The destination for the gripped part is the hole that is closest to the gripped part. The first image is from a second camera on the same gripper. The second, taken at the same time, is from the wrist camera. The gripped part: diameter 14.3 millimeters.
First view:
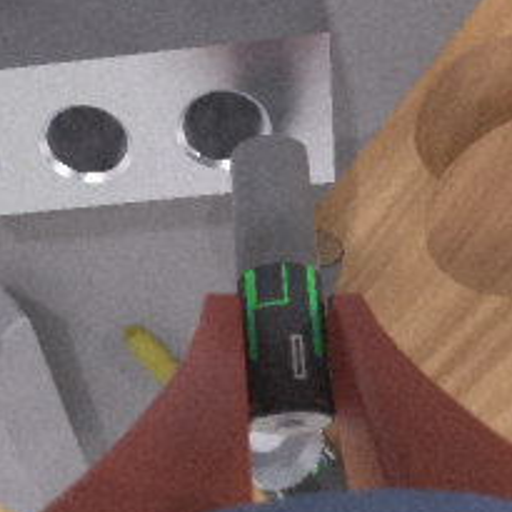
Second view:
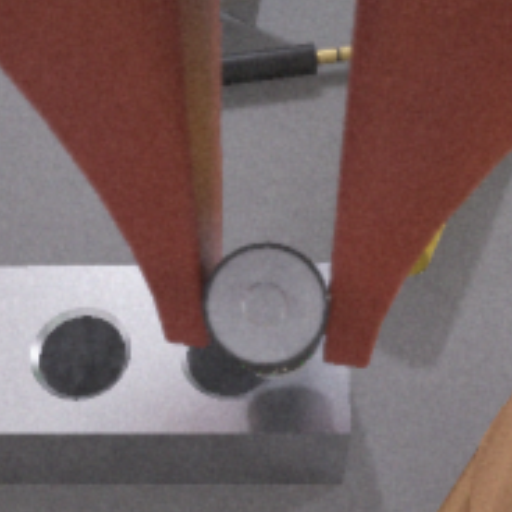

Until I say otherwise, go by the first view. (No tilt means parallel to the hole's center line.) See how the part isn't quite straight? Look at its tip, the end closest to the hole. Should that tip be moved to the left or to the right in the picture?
Right
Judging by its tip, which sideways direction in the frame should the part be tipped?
Right
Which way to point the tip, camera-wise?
Away from the camera.
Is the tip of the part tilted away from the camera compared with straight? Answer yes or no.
no
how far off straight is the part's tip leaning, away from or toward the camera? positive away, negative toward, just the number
-20°
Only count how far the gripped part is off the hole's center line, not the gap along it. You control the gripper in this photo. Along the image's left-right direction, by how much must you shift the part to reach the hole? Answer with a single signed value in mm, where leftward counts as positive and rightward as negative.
+8 mm
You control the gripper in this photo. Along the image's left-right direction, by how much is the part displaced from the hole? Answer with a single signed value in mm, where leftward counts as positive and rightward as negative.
-8 mm
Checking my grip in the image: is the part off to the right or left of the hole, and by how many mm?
Right, 8 mm
